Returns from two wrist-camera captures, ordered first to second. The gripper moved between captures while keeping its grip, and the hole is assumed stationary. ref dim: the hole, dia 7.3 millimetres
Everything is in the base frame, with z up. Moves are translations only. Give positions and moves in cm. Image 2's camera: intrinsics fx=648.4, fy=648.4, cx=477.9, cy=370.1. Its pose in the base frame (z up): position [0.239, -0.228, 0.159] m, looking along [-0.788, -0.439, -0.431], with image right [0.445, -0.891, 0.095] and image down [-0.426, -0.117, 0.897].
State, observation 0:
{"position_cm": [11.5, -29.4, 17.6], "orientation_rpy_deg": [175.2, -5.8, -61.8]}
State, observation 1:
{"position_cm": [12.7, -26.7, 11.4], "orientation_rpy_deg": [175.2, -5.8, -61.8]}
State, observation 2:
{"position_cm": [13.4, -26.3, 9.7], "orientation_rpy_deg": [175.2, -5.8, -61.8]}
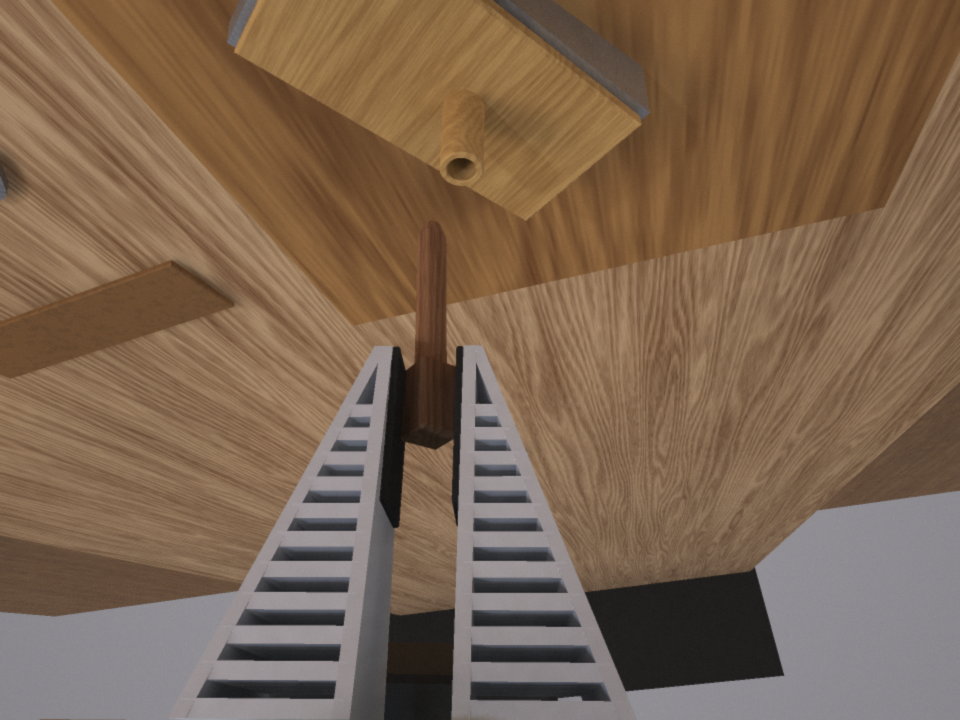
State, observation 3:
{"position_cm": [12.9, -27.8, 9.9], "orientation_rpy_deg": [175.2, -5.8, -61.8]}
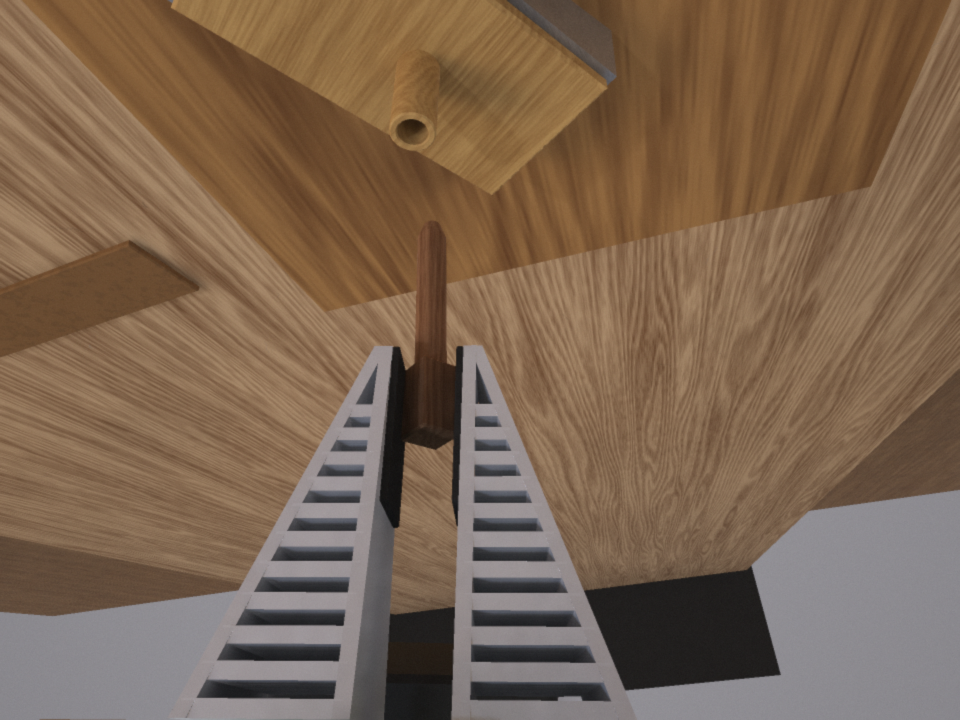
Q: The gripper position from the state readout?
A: [12.9, -27.8, 9.9]
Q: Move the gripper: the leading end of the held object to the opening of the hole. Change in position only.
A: [1.1, 0.8, -1.6]
